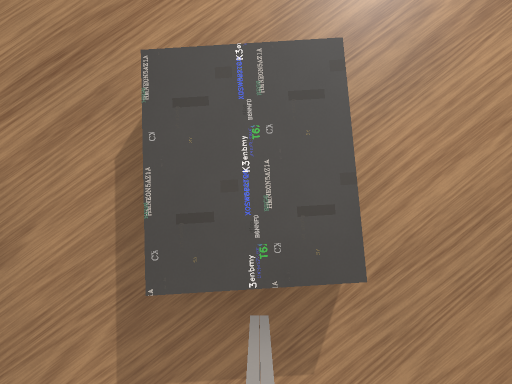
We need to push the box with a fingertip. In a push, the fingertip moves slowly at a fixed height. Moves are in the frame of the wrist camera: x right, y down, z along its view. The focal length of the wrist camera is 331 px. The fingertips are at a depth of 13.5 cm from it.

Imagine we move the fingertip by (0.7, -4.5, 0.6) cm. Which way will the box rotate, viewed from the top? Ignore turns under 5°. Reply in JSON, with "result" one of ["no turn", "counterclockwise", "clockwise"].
{"result": "counterclockwise"}

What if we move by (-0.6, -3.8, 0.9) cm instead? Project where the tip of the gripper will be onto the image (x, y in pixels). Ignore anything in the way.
(246, 246)

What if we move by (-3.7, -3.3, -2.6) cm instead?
(147, 279)

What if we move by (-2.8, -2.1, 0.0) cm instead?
(190, 292)
